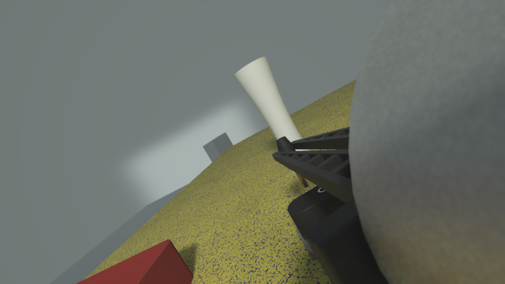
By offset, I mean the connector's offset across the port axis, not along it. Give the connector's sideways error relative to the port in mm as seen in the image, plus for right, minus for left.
-9.0 mm
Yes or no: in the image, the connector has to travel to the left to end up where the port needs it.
No
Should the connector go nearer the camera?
Yes
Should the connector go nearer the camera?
Yes
